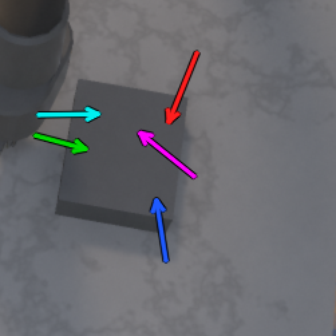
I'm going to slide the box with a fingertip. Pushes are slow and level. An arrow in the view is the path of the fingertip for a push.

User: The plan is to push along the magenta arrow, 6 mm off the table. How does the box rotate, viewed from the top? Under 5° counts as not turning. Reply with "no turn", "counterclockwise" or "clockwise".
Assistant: counterclockwise

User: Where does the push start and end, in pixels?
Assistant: From [194, 176] to [140, 133]
